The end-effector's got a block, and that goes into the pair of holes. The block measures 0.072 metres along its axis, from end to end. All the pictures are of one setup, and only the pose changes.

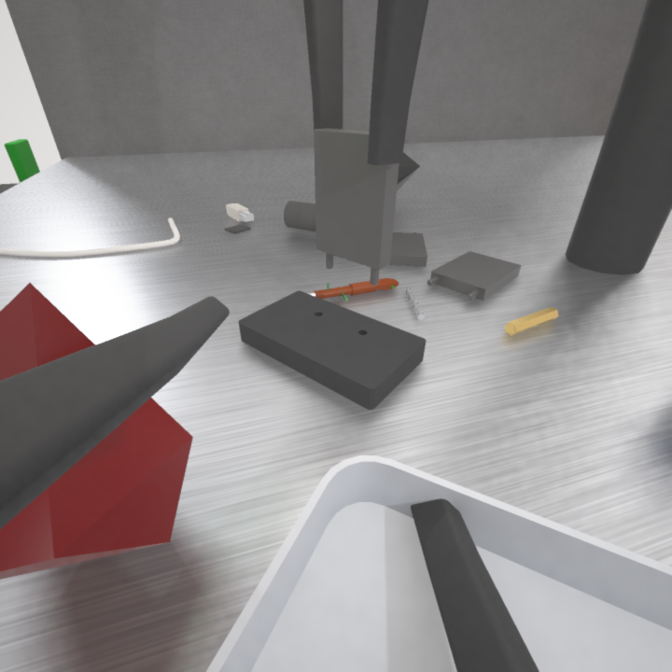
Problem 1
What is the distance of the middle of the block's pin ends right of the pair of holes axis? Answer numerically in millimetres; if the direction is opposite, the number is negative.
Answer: 5.7
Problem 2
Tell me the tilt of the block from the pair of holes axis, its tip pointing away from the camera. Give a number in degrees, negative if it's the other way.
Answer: 0
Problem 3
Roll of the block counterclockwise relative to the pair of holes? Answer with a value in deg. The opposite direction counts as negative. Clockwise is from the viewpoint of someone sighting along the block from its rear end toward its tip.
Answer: -3
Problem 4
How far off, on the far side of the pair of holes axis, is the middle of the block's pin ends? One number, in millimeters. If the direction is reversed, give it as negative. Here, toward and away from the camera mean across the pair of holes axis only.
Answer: 8.4
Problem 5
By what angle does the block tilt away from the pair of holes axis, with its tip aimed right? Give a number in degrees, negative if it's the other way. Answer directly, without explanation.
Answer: 0
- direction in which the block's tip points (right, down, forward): [0.00, 0.84, 0.54]

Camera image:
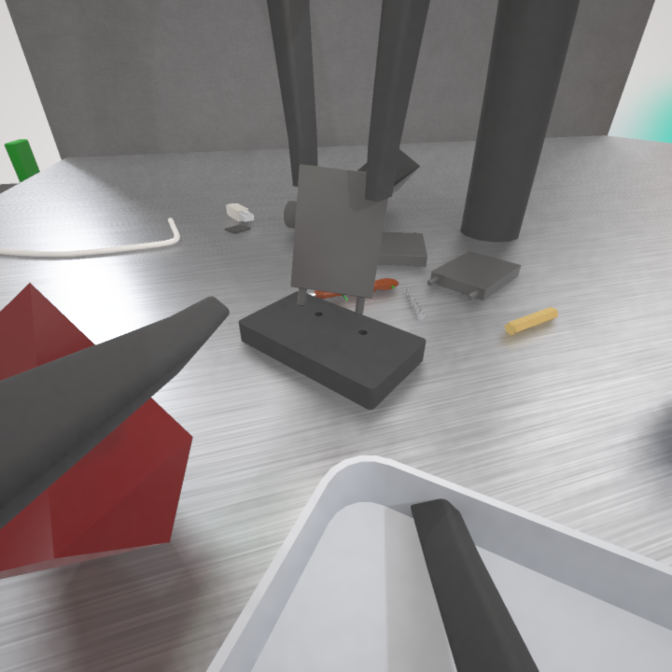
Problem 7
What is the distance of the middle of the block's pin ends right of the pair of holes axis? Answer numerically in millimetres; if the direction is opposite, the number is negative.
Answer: -5.7
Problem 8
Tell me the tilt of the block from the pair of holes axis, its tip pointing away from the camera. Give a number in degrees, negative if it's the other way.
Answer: -11
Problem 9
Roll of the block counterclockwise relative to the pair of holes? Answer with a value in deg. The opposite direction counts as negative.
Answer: 30
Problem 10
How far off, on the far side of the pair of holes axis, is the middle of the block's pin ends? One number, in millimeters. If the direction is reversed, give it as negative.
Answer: -4.2
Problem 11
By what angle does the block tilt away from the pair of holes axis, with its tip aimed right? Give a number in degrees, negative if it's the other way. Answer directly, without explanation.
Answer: -6
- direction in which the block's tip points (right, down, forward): [-0.11, 0.92, 0.38]

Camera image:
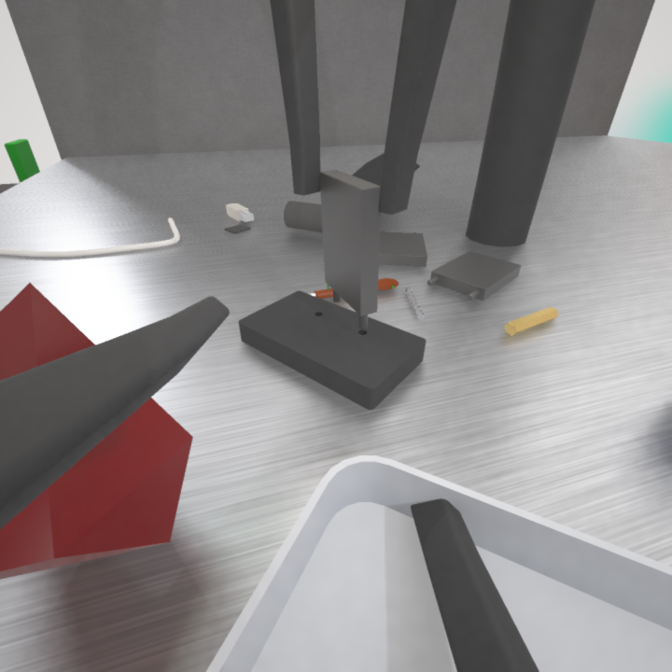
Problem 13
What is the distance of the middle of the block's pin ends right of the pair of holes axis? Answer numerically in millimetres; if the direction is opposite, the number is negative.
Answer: 5.4
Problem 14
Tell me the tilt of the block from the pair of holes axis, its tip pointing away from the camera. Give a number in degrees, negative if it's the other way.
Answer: 1
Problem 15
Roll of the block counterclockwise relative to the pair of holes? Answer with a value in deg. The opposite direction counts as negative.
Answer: -27
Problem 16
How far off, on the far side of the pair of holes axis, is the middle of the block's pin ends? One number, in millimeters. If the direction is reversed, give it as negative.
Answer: -3.5
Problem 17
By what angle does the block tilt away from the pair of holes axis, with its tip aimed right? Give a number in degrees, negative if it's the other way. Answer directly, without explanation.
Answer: 2
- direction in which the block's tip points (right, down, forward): [0.04, 0.83, 0.55]

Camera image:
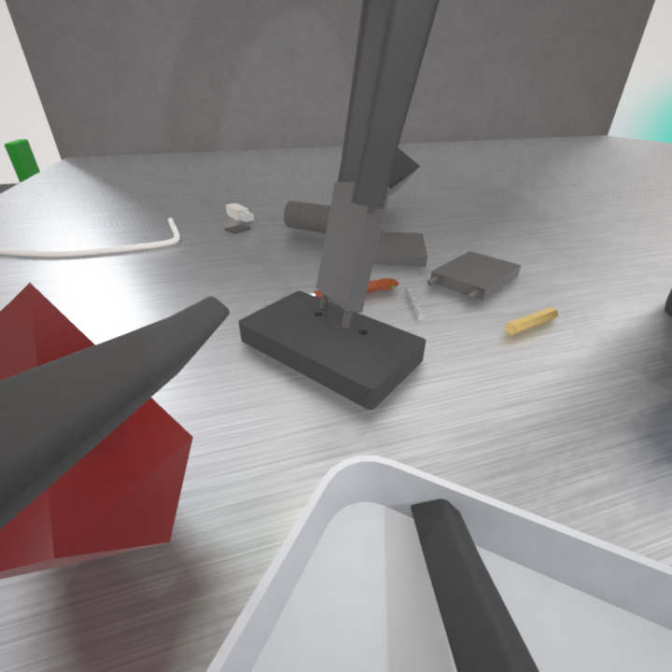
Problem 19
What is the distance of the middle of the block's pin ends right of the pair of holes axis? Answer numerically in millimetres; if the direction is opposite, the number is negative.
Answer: -3.7
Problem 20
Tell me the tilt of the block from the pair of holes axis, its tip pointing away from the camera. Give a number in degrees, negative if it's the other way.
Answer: -14
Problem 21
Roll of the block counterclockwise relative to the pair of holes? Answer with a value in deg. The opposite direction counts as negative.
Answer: -30
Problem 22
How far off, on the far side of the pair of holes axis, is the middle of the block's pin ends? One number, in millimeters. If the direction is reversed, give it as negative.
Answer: -3.8
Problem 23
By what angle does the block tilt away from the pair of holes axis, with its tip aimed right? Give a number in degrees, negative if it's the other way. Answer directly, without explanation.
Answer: -11
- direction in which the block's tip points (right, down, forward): [-0.19, 0.93, 0.32]

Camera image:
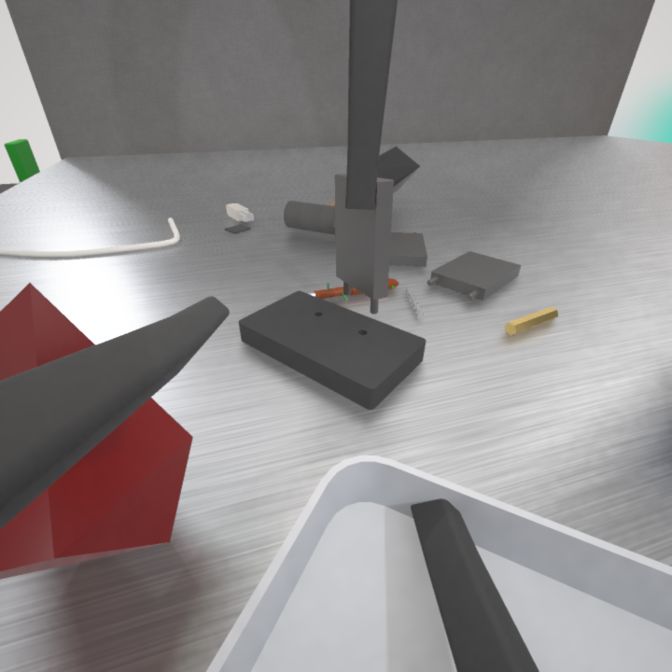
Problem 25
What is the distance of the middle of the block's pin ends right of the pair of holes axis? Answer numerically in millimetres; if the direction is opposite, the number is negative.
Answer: 11.6
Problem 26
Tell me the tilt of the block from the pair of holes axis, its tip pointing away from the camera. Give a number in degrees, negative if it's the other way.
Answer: -5
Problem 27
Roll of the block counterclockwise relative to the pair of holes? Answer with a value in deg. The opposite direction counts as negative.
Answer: -24
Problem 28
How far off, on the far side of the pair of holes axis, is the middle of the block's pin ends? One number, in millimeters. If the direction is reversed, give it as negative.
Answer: 17.0
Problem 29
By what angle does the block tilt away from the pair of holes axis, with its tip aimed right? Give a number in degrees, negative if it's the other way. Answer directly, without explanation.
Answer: 1
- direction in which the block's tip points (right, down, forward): [0.02, 0.88, 0.47]

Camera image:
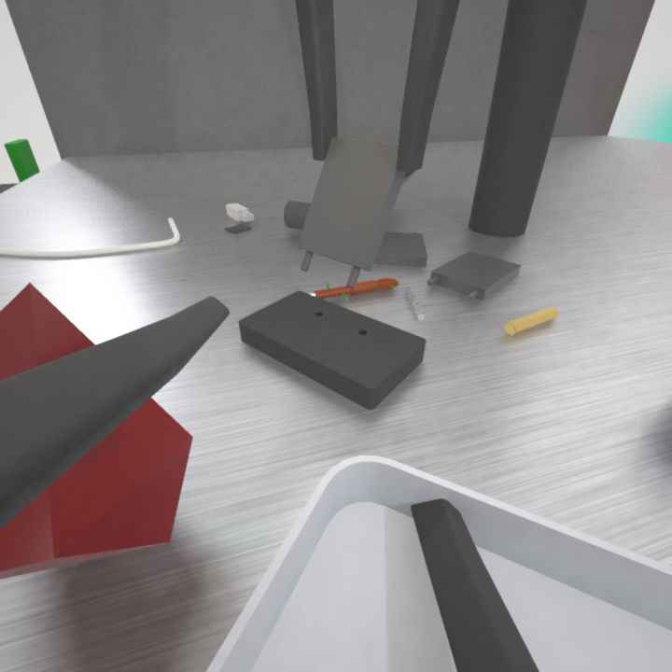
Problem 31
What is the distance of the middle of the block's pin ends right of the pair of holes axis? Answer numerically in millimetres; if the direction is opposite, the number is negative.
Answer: -8.0
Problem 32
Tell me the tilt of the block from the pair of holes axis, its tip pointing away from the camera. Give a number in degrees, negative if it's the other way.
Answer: -23
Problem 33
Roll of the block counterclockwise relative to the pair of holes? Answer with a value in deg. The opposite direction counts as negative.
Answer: 0
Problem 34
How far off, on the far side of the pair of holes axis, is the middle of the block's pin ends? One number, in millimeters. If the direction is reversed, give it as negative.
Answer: -0.4
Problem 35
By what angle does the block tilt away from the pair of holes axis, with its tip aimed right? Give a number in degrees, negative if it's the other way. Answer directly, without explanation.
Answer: -19
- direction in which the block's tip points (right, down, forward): [-0.32, 0.93, 0.16]

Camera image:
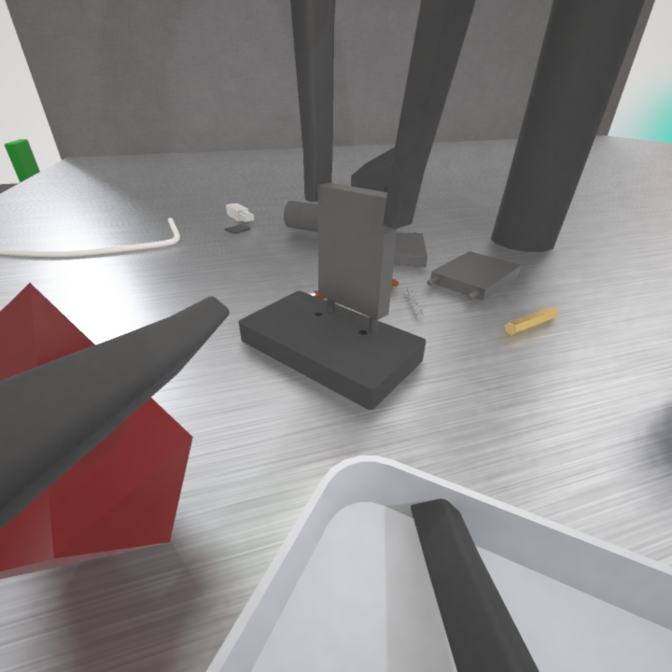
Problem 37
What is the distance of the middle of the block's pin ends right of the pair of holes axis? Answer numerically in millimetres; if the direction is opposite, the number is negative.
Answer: 6.5
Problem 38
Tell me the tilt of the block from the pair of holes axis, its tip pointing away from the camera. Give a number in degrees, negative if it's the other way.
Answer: -2
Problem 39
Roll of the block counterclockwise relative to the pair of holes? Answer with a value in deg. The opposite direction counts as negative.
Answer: -6
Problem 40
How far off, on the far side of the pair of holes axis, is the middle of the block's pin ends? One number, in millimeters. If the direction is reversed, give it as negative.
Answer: -2.4
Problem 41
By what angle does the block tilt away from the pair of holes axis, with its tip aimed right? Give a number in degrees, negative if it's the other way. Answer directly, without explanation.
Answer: 0
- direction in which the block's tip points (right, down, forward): [-0.01, 0.86, 0.51]

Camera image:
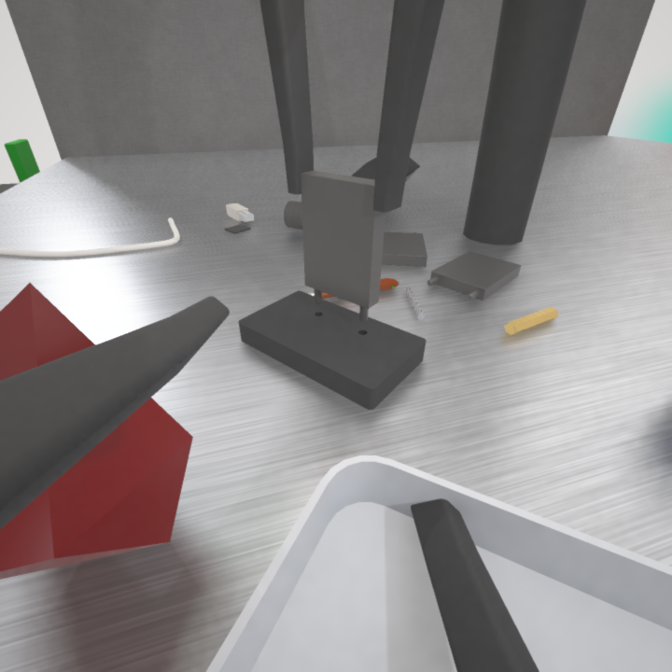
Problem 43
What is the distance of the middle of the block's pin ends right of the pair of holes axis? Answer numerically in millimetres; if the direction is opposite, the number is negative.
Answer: 0.0
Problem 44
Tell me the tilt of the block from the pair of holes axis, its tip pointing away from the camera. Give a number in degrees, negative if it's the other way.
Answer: 0
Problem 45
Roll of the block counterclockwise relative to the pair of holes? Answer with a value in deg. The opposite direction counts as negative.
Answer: 0
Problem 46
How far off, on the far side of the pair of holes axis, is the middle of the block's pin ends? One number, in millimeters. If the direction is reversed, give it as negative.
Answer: 0.0
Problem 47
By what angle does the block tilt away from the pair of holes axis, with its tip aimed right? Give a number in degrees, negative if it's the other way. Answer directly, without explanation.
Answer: 0
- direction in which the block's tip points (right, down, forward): [0.00, 0.84, 0.54]
